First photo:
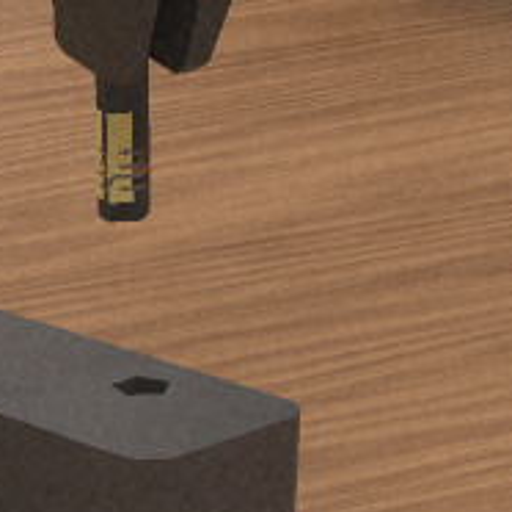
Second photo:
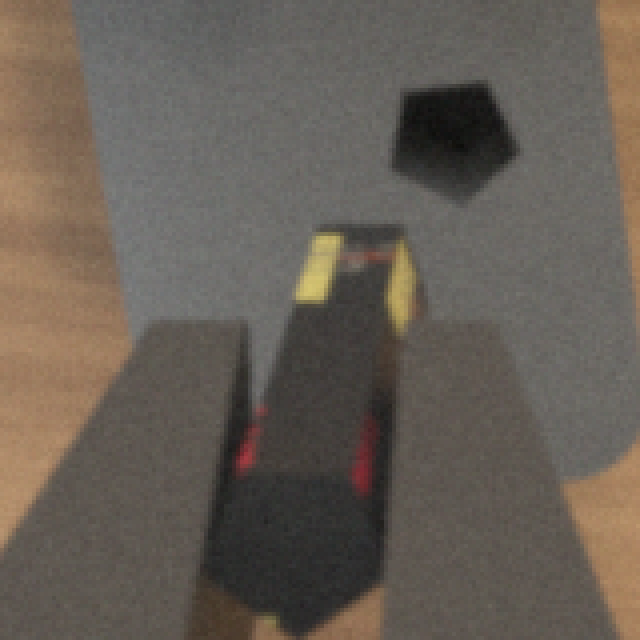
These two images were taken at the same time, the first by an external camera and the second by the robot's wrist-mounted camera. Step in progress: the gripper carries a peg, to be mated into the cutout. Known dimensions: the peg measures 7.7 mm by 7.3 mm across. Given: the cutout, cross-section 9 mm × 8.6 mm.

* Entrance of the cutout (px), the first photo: [141, 386]
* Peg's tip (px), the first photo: [124, 216]
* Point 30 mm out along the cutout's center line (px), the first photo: [147, 197]
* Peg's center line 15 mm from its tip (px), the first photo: [122, 117]
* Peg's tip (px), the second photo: [362, 280]
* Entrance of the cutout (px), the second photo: [452, 141]
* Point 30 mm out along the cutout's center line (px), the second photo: [442, 280]
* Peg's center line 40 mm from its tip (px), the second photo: [303, 521]
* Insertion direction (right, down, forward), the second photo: [0.00, -0.23, 0.97]
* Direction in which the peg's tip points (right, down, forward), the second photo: [0.01, -0.17, 0.99]
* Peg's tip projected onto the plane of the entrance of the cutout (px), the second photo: [383, 149]
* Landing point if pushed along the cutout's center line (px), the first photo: [119, 393]
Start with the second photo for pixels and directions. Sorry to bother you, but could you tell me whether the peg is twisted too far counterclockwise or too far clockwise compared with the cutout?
Clockwise
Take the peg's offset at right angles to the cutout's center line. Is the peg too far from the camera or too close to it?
Too far from the camera, by 1 mm.
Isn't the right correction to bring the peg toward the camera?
Yes
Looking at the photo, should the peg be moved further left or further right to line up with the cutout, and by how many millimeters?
Further right, 5 mm
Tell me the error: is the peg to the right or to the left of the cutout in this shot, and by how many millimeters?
To the left, 5 millimeters
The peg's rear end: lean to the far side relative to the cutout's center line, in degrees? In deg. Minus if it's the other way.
-3
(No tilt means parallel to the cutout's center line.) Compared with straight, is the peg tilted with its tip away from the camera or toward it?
It's tilted with its tip away from the camera.
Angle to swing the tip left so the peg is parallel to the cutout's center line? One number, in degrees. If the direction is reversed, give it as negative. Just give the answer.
1
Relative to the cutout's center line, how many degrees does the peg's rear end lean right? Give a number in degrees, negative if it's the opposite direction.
-1
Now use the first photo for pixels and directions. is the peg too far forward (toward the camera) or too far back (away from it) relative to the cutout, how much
too far forward, 3 mm
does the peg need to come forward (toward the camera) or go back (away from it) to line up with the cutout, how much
back, 3 mm
